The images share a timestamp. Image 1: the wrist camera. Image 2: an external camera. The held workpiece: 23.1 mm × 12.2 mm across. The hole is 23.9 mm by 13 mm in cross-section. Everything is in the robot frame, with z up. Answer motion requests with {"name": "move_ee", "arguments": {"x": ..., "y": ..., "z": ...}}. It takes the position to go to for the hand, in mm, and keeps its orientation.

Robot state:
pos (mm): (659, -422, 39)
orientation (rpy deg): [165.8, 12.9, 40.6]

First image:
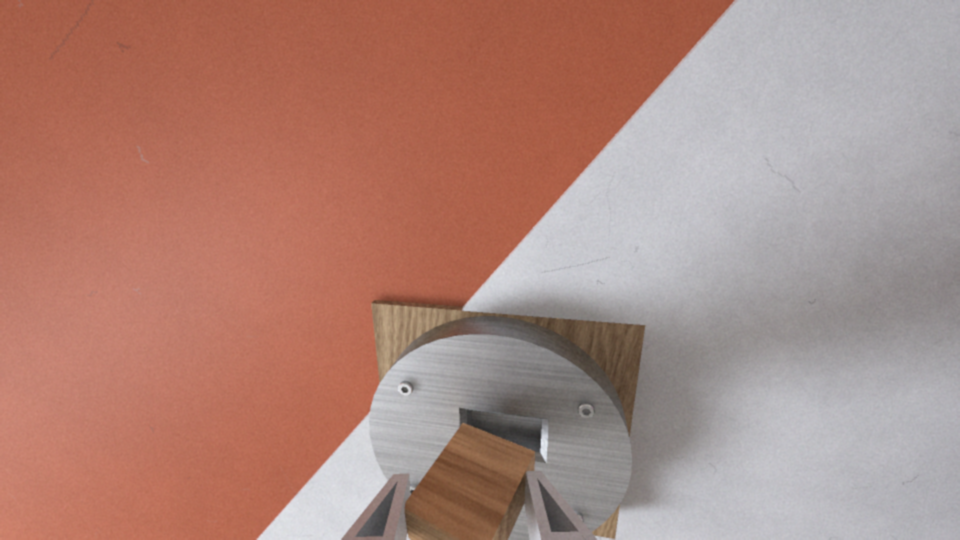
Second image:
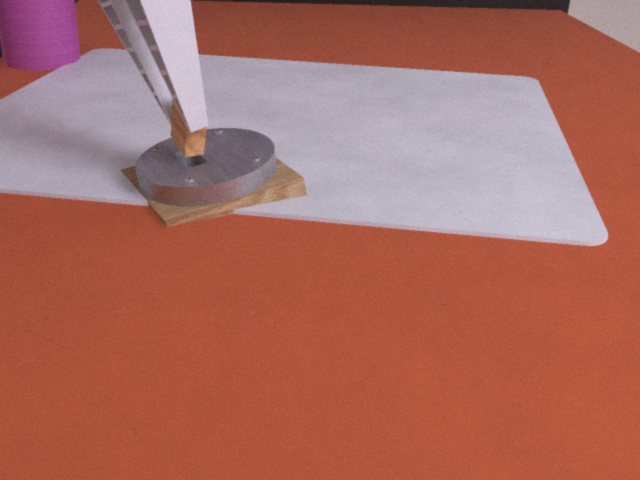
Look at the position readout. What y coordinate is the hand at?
-422
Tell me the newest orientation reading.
[165.8, 12.9, 40.6]
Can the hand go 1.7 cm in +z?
{"name": "move_ee", "arguments": {"x": 659, "y": -422, "z": 56}}
